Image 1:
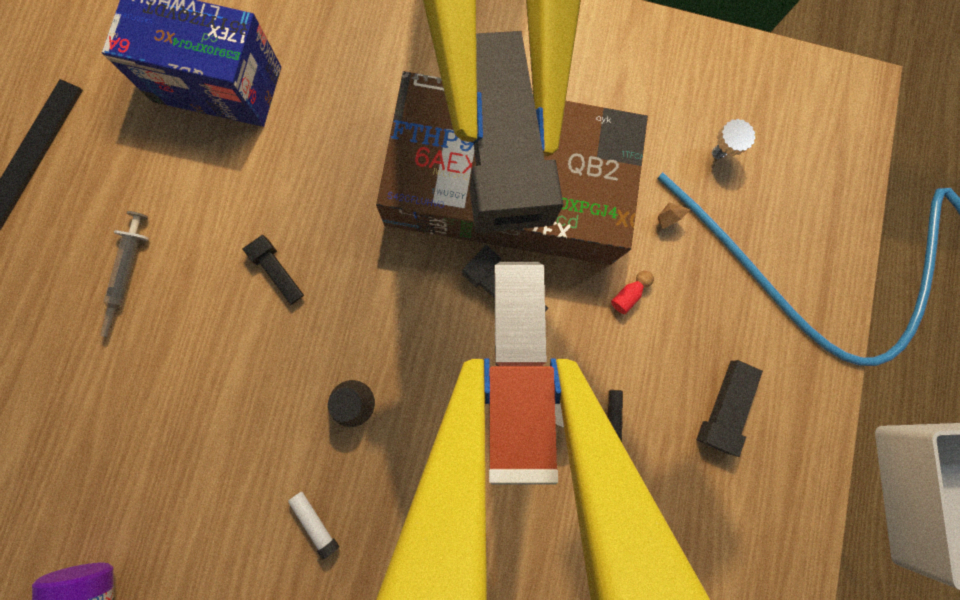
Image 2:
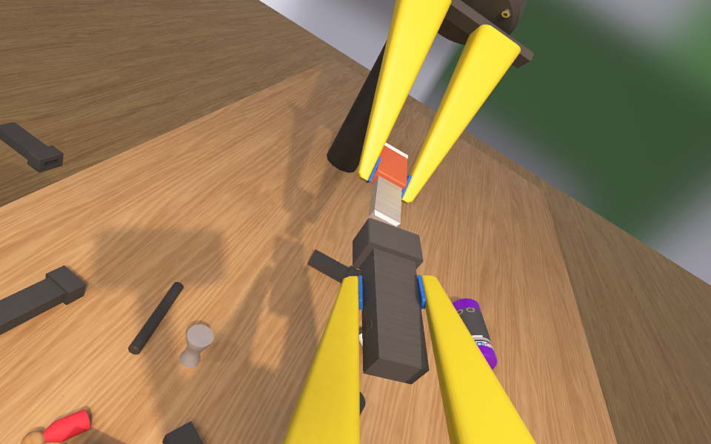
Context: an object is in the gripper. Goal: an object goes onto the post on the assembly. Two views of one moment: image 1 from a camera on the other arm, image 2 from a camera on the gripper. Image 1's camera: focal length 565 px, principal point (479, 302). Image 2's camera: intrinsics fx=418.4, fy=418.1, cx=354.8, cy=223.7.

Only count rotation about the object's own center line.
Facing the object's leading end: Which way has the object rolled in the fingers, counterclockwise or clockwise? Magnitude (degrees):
27° counterclockwise

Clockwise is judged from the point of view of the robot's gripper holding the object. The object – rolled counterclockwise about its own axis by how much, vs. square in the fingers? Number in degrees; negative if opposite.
-27

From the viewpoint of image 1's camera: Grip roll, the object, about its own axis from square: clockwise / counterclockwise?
counterclockwise
